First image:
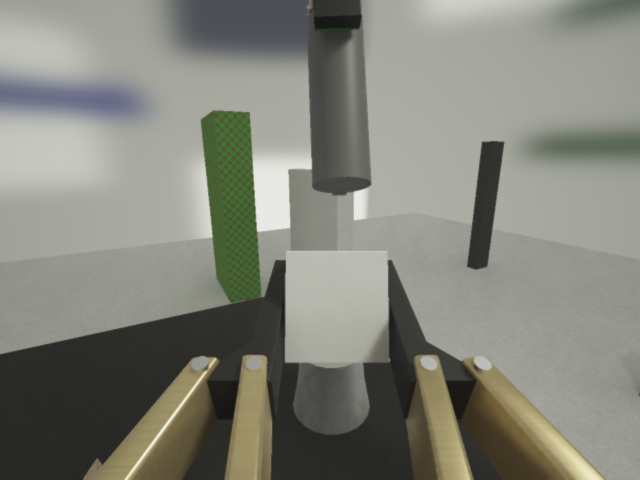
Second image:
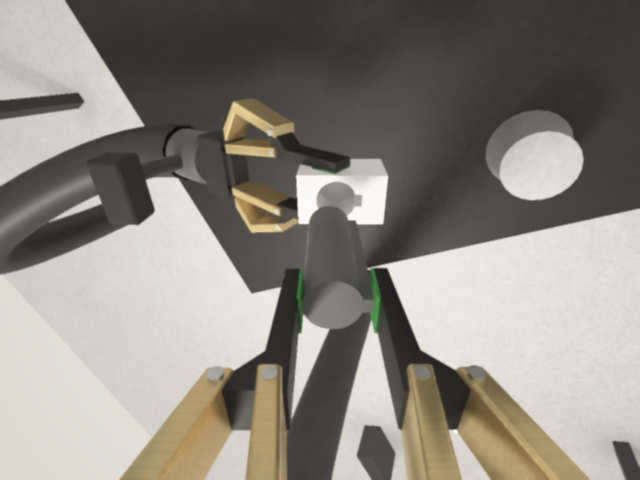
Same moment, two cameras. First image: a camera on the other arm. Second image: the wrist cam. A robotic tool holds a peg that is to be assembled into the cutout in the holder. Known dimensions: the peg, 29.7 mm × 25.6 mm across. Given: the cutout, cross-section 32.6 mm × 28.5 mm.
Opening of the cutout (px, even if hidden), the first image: [333, 253]
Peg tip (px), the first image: [341, 185]
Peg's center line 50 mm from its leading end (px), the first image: [336, 77]
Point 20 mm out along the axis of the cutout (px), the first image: [333, 208]
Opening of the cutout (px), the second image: [336, 200]
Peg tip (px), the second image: [328, 224]
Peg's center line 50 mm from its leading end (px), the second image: [330, 270]
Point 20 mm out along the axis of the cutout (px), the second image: [336, 213]
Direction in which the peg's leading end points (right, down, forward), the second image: [0.00, -0.48, 0.88]
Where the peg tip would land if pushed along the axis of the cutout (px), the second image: [329, 205]
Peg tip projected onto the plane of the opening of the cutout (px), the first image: [342, 252]
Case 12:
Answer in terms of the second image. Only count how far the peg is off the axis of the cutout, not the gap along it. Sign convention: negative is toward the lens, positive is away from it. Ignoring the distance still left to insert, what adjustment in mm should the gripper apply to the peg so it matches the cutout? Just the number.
-3.4
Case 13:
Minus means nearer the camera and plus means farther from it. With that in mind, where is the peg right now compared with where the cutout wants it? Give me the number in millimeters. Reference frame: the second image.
+3.4 mm
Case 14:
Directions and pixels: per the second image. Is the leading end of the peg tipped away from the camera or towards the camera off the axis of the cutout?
Away
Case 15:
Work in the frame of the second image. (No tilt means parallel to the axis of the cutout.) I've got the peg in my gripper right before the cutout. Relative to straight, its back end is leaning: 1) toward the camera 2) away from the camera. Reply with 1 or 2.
1
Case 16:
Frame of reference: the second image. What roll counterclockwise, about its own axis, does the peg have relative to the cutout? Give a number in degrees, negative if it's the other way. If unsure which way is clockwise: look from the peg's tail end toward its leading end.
0.0
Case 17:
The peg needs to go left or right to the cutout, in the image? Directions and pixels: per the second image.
Right
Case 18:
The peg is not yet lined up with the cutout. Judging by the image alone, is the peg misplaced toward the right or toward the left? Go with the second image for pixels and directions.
Toward the left
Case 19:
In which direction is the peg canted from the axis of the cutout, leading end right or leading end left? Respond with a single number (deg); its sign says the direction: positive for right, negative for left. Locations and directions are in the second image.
-2.0
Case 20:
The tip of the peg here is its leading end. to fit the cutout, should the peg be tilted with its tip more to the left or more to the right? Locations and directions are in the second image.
right
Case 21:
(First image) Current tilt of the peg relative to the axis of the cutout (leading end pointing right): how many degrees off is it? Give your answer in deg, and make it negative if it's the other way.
2.1
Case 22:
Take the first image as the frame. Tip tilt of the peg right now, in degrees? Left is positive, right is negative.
-2.1°
